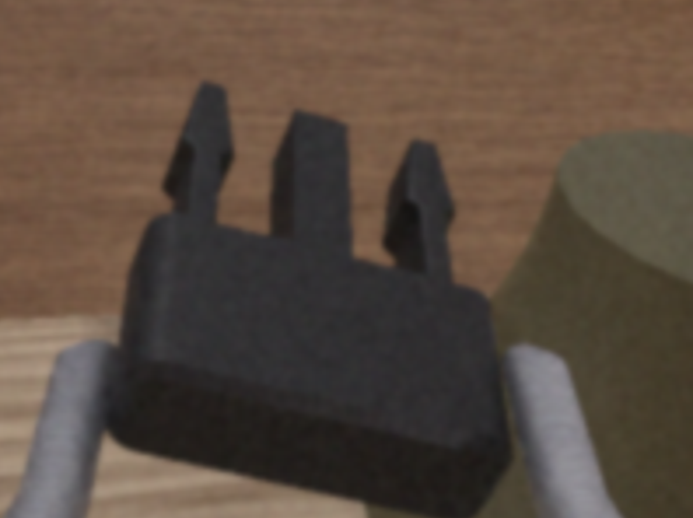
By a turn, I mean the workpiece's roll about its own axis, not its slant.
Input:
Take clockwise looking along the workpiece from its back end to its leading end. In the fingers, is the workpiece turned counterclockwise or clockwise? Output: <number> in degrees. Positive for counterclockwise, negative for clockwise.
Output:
-17
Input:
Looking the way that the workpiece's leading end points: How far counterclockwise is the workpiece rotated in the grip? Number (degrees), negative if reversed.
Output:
-17
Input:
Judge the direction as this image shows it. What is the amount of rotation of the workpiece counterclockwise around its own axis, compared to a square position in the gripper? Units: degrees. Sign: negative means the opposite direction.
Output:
-17
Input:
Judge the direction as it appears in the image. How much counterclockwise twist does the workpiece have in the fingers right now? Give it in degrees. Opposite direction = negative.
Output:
-17
